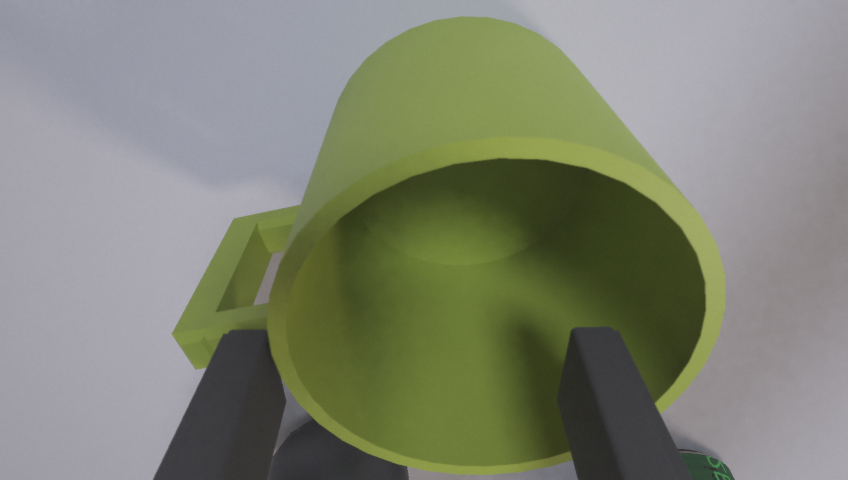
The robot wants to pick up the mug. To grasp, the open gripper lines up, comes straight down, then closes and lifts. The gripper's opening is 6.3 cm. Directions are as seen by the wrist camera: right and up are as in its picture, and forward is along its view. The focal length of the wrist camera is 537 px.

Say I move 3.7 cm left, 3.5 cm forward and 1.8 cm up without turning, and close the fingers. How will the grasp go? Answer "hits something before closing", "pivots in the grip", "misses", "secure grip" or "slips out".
secure grip

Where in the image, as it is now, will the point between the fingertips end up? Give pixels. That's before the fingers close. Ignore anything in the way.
[294, 275]
